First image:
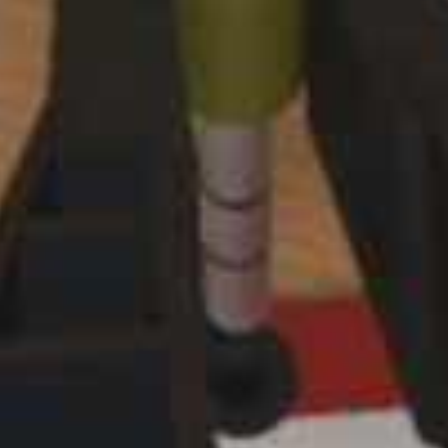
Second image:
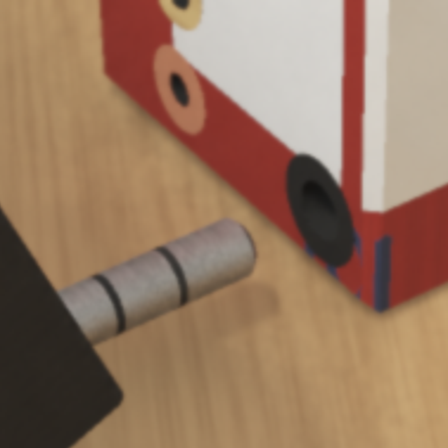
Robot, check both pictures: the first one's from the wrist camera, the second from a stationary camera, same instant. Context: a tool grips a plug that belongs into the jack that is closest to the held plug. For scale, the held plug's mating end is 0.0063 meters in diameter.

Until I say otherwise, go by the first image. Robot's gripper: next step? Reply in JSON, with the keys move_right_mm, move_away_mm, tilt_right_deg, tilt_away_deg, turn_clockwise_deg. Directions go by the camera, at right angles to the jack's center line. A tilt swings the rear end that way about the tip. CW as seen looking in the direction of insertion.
{"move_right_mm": 0.0, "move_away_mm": 0.0, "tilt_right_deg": 0, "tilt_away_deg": 0, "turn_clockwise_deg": 0}
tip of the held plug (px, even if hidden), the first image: (237,307)
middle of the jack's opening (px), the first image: (238,375)
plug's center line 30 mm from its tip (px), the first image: (235,68)
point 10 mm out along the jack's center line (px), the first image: (237,303)
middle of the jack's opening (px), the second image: (319,210)
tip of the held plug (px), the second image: (244,243)
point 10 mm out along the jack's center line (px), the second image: (240,245)
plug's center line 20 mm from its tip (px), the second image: (78,317)
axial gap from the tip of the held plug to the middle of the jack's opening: 9.5 mm
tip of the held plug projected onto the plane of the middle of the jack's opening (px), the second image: (319,210)
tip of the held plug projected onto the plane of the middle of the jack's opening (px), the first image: (238,375)
